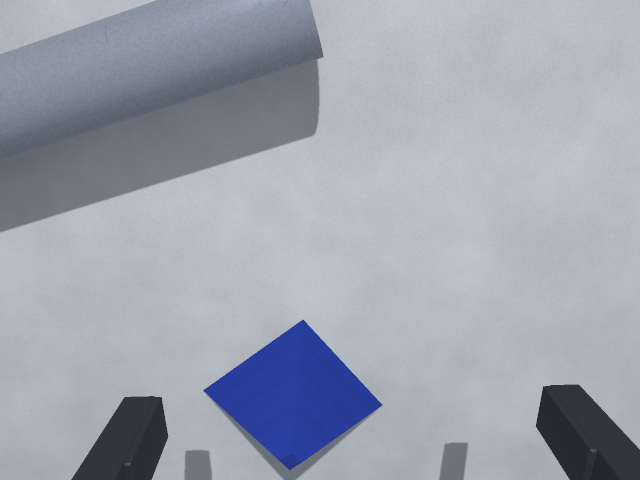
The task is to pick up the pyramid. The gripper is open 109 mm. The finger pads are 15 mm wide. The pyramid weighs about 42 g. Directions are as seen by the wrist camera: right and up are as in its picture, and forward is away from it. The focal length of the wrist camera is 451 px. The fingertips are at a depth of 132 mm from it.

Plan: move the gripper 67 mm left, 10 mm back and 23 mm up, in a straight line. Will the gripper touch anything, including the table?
No.

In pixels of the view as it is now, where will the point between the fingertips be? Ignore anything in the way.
(108, 338)
